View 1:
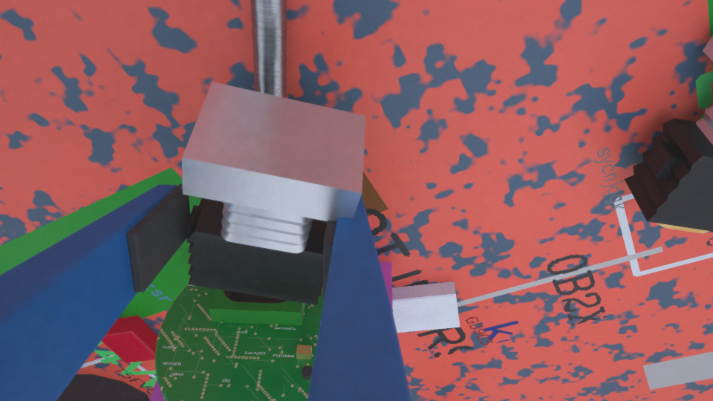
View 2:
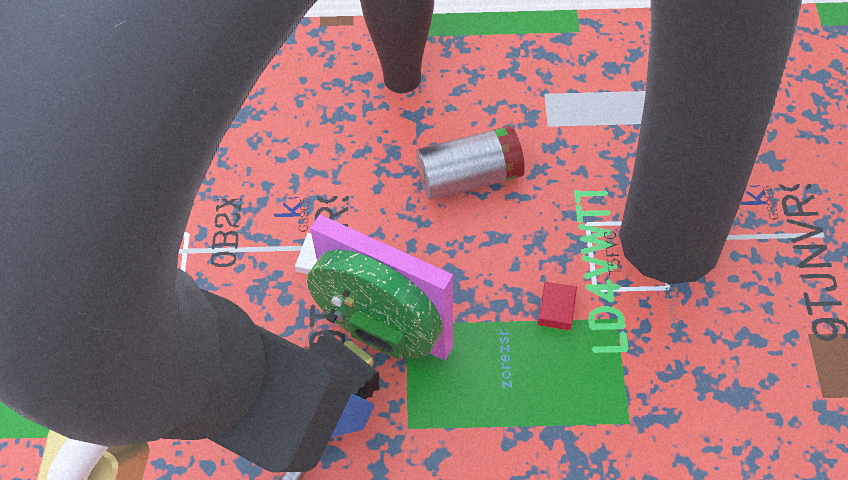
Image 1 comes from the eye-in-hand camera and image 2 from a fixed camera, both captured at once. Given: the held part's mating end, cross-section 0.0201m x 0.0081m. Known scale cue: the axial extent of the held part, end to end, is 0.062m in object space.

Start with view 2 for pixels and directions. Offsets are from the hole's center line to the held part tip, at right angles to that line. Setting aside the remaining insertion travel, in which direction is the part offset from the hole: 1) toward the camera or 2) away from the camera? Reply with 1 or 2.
1

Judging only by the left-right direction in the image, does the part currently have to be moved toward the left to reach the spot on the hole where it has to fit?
No

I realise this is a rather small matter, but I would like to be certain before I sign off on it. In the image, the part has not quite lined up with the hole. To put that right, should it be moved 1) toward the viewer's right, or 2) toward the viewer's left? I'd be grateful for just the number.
1

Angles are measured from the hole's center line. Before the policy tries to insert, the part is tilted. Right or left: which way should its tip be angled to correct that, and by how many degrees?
Left, 13 degrees

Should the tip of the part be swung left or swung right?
It should be swung left.

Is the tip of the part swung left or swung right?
It's swung right.
